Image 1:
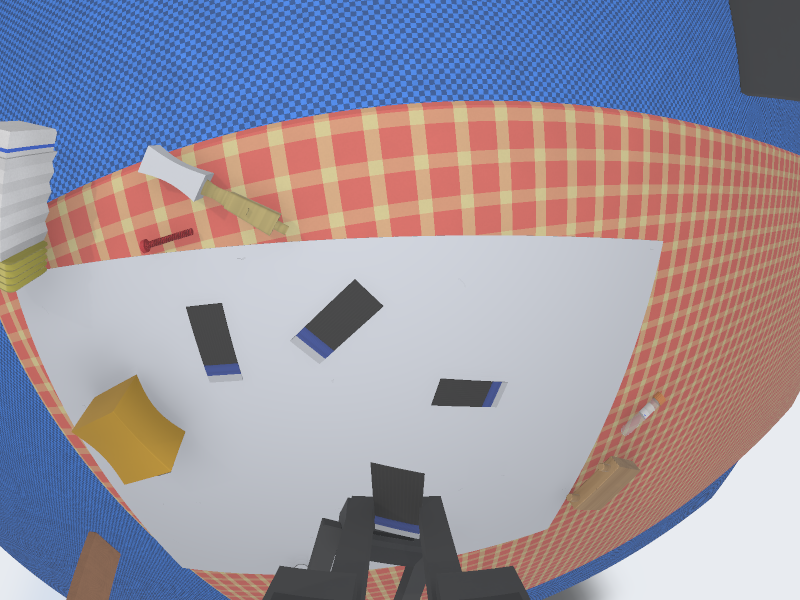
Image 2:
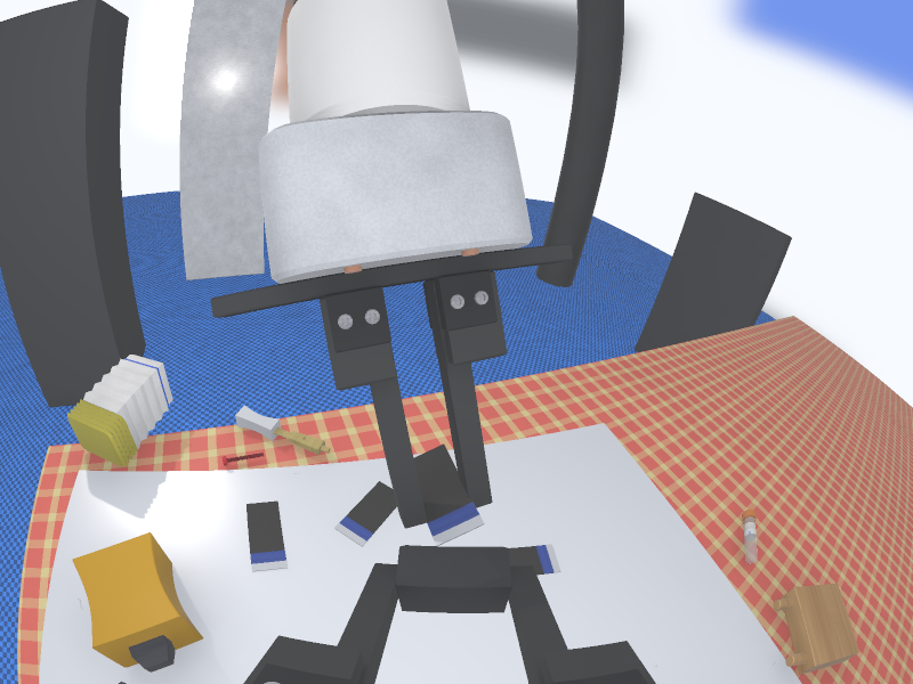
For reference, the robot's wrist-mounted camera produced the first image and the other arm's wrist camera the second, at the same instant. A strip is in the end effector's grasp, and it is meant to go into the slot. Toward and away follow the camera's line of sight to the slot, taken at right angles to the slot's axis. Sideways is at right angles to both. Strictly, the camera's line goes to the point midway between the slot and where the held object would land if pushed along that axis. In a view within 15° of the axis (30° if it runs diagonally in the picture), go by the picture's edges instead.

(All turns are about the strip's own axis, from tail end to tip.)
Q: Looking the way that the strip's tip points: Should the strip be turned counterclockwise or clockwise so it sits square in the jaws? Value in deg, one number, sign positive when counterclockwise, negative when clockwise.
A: +16.4
